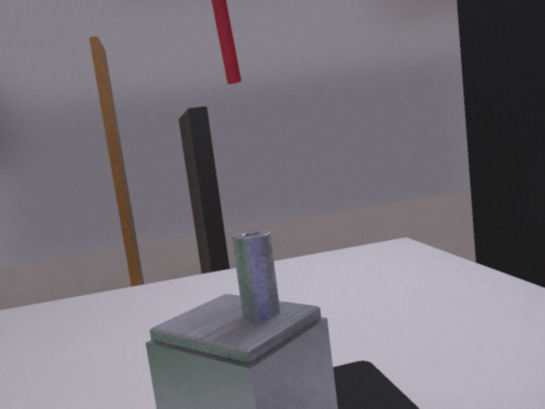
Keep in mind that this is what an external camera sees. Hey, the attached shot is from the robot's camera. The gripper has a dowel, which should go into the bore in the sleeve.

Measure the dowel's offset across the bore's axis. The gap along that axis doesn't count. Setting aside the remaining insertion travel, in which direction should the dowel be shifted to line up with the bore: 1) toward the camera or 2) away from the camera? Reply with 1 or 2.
1

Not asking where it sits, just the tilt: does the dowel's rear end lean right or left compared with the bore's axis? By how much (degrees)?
Left, 3 deg

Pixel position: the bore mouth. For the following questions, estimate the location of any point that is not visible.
(250, 233)

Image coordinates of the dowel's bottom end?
(234, 83)

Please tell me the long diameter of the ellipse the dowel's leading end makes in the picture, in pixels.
13 px

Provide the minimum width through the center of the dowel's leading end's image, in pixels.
1 px

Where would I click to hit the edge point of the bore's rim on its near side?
(251, 235)

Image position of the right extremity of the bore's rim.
(258, 232)

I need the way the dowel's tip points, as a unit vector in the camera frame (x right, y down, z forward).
[0.18, 0.97, 0.16]

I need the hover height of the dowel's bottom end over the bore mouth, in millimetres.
68.1 mm

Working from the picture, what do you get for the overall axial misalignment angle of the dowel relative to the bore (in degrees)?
3 deg
